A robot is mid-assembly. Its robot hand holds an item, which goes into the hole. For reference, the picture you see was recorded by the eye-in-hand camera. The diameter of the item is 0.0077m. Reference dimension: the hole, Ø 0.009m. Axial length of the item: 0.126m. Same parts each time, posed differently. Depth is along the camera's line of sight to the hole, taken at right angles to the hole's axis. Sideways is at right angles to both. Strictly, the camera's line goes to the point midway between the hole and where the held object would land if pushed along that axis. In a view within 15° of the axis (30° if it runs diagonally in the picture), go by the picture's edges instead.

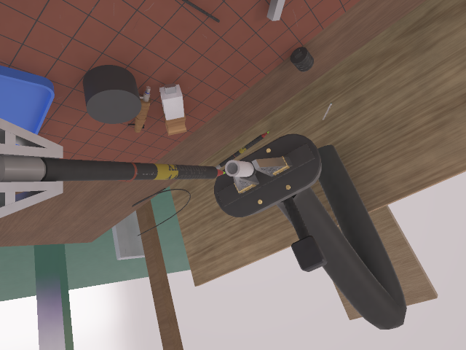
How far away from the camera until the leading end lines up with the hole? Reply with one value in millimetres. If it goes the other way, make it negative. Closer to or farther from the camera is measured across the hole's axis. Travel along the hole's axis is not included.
6.9

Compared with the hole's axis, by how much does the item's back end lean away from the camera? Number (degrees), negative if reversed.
6.6
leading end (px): (224, 172)

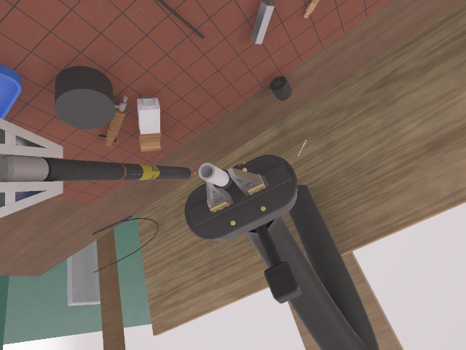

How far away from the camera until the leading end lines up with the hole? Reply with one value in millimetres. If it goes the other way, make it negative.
-4.5

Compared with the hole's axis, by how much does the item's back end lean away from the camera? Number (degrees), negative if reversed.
-4.0
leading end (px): (195, 173)
